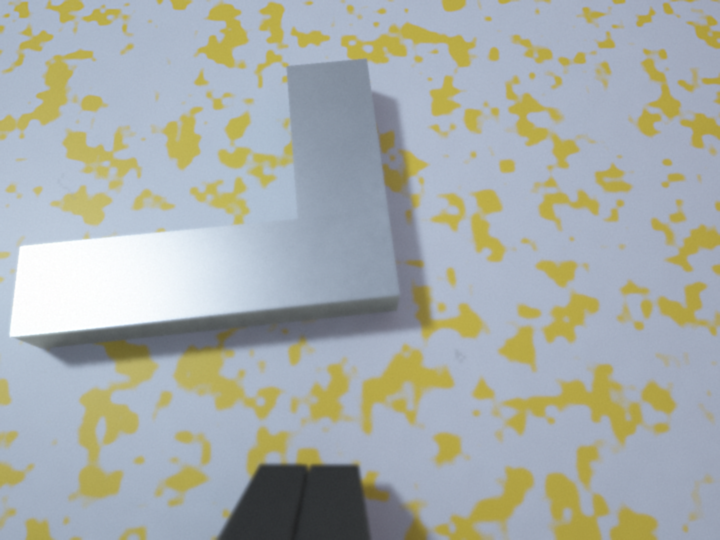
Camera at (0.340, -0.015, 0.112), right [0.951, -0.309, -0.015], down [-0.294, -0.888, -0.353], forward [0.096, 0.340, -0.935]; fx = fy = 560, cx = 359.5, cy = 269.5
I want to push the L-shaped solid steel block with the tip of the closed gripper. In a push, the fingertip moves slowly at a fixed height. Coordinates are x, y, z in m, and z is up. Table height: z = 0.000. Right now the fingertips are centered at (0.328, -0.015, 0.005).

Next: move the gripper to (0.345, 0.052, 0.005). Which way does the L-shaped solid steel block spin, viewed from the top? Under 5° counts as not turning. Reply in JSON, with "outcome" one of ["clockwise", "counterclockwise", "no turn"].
{"outcome": "counterclockwise"}
